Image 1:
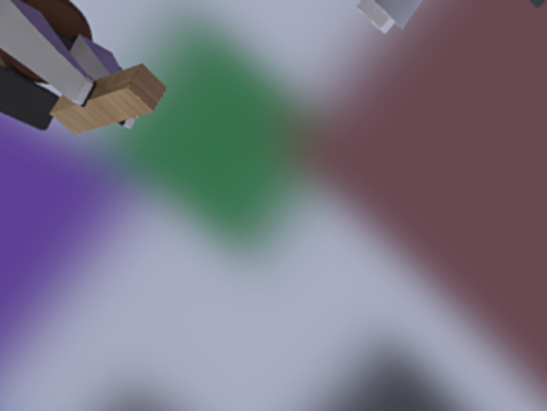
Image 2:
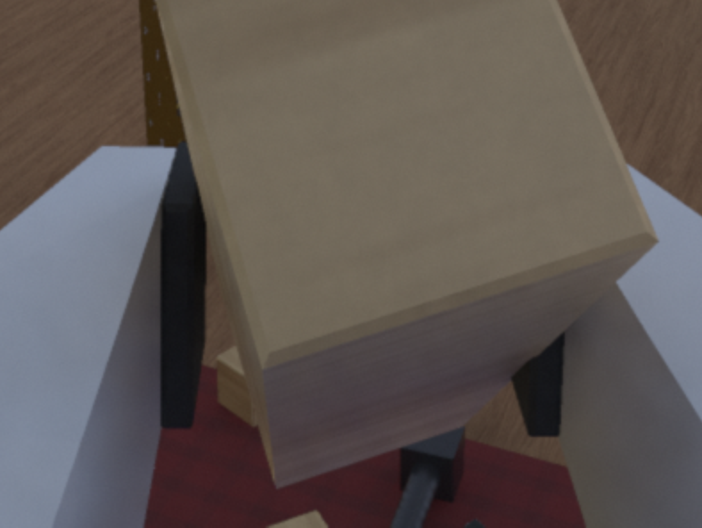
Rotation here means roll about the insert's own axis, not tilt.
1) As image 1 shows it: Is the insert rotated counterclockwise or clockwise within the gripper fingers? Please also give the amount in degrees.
18 deg clockwise
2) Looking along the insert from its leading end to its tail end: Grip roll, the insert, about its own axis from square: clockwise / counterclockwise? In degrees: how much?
18 deg clockwise
